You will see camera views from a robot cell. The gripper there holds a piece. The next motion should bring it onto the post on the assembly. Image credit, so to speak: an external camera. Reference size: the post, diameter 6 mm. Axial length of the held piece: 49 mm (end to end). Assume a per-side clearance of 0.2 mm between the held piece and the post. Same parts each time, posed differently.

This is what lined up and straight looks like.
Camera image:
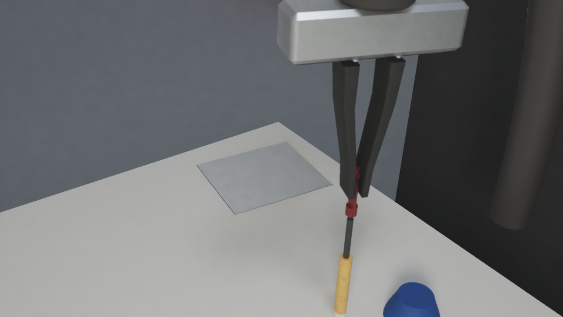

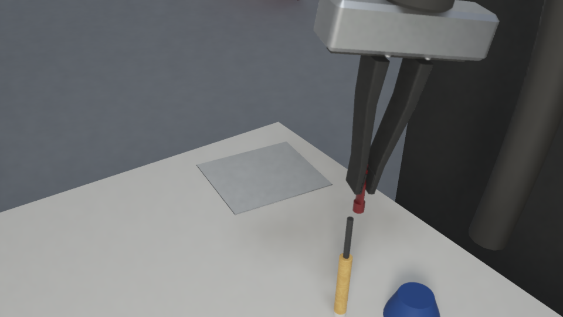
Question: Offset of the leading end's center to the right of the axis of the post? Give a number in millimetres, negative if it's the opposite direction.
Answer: 6.2
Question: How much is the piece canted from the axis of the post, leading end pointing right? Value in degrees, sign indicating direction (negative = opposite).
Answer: 0
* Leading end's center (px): (358, 210)
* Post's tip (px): (350, 218)
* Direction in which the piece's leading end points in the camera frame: [-0.04, 0.87, 0.49]

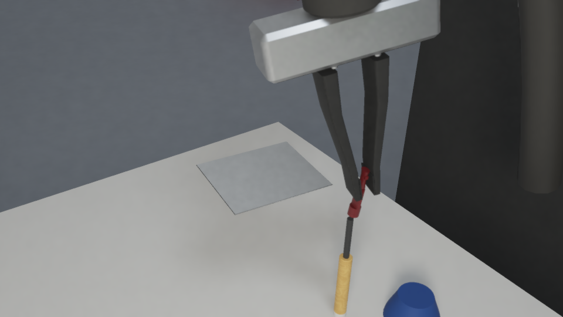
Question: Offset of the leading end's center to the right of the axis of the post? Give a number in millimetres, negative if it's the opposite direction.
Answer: 1.9
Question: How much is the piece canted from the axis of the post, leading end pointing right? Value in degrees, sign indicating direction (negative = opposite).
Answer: -7
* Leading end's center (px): (353, 214)
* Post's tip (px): (350, 218)
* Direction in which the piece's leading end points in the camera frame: [-0.15, 0.83, 0.54]

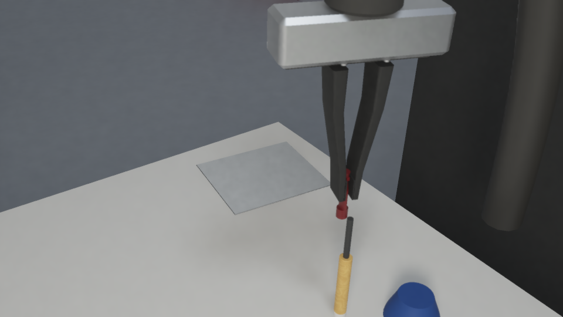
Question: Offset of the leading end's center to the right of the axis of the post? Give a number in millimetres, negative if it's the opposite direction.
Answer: -8.1
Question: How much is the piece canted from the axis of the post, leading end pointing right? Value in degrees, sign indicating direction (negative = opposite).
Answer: 0
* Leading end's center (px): (341, 216)
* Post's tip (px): (350, 218)
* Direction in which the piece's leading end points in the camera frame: [-0.03, 0.85, 0.53]

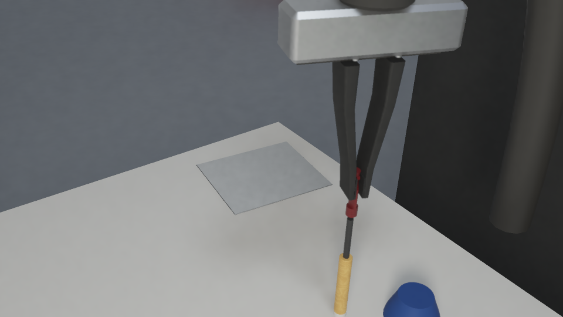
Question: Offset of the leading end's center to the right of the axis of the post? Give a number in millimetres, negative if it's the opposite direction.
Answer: 0.3
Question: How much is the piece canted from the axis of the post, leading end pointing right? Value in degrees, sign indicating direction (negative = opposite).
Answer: 0
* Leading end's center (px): (351, 214)
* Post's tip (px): (350, 218)
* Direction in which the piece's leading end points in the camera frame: [-0.03, 0.82, 0.57]

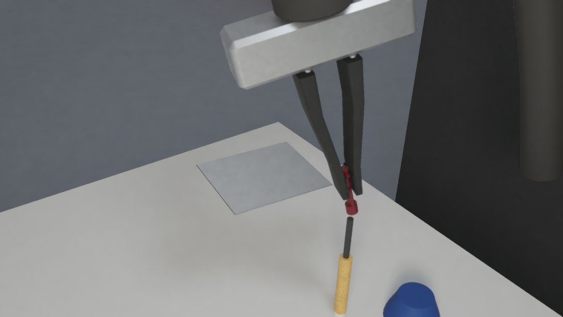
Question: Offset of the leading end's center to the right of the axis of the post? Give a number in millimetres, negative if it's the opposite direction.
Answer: 1.0
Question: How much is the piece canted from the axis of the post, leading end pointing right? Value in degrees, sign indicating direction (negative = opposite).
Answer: 13
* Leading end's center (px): (352, 211)
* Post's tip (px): (350, 218)
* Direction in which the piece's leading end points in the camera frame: [0.20, 0.79, 0.57]

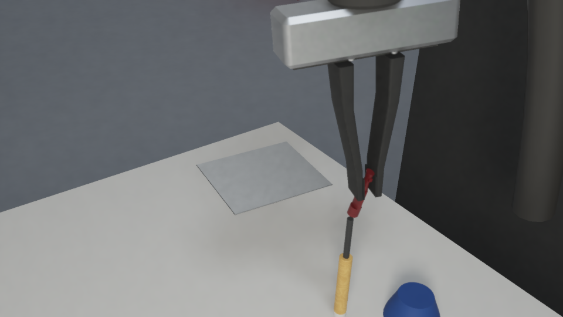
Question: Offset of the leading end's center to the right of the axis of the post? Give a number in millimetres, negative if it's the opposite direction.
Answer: 1.5
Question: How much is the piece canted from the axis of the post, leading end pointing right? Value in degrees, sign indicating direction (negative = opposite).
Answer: -13
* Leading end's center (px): (352, 213)
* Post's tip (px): (350, 218)
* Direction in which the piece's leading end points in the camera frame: [-0.24, 0.78, 0.58]

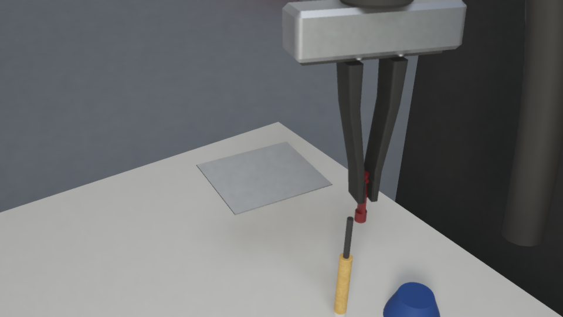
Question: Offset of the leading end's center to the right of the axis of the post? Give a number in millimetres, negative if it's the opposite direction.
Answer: 8.7
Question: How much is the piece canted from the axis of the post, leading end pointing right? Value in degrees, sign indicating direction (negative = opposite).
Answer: 1
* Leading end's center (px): (360, 220)
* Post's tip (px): (350, 218)
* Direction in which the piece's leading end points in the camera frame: [-0.02, 0.87, 0.50]
